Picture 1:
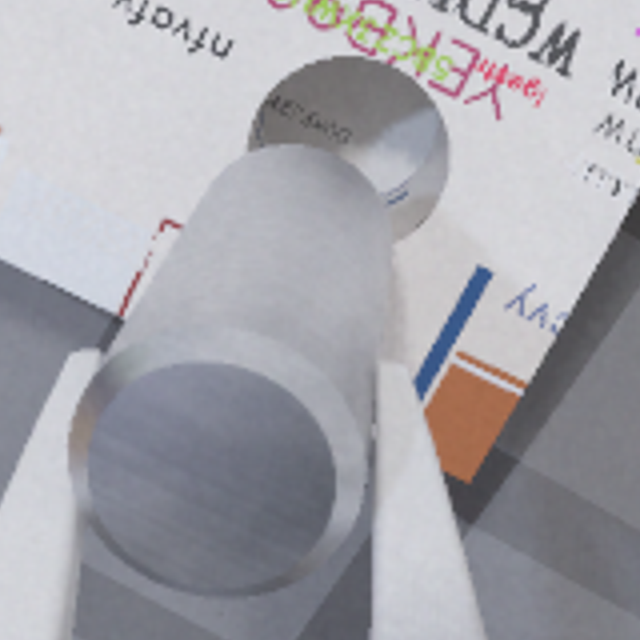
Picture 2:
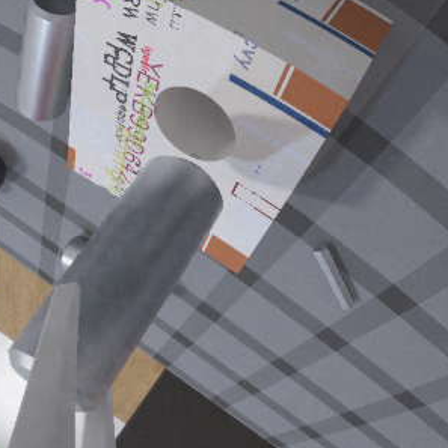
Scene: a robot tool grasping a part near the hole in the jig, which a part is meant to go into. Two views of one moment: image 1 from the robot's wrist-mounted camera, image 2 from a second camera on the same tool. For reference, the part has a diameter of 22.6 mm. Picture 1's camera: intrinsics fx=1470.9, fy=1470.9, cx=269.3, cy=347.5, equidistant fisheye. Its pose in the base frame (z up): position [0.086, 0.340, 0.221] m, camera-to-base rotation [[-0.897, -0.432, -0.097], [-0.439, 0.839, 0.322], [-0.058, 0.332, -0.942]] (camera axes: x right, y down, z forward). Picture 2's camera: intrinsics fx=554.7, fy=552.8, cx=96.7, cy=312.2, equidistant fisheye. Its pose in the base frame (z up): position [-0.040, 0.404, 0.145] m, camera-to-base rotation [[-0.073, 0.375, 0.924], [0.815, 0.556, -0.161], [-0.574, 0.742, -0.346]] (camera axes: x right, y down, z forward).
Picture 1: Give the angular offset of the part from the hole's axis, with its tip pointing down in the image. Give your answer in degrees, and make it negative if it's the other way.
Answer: -1
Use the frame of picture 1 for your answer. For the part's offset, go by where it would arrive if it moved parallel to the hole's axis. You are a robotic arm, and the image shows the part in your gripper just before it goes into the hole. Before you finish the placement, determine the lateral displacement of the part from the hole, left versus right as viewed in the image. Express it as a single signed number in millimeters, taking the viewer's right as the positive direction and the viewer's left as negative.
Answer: -5.9 mm
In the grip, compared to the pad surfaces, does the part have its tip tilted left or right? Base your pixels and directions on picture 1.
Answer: right
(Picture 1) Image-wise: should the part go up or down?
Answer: Up
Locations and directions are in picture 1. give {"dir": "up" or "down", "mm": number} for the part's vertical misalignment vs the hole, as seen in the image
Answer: {"dir": "down", "mm": 6.0}
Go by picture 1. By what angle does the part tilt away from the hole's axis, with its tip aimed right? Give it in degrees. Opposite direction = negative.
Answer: +3
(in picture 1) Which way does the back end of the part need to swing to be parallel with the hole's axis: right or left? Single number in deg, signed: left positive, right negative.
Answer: -3
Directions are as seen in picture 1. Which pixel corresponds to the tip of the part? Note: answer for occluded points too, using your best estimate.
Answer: [294, 238]
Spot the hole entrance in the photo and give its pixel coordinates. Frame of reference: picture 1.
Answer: [348, 156]
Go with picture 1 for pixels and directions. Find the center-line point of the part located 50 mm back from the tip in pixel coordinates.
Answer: [233, 413]
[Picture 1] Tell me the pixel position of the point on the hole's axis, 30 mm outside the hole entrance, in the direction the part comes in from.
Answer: [346, 217]
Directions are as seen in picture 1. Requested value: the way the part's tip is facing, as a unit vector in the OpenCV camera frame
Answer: [0.11, -0.35, 0.93]
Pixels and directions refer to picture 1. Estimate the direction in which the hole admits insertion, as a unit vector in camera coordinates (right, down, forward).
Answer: [0.06, -0.33, 0.94]
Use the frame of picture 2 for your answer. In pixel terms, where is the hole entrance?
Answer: [193, 125]
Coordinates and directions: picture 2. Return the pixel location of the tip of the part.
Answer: [186, 184]
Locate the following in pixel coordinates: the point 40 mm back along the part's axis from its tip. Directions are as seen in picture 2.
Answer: [102, 306]
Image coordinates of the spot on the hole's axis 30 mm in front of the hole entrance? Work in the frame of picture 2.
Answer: [132, 196]
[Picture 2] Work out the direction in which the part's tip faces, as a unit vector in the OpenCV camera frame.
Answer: [0.54, -0.78, 0.32]
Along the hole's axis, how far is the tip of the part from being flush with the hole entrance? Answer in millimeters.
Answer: 16.4 mm
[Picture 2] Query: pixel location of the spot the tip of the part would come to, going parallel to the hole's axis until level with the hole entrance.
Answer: [216, 146]
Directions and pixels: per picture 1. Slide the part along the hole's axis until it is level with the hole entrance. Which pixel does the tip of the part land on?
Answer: [299, 203]
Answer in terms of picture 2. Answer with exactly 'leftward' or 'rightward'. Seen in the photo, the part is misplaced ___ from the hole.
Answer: rightward
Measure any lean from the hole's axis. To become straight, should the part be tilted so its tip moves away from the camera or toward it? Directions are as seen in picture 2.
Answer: It should be tilted so its tip moves away from the camera.
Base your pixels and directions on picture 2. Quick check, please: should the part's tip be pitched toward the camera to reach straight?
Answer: No
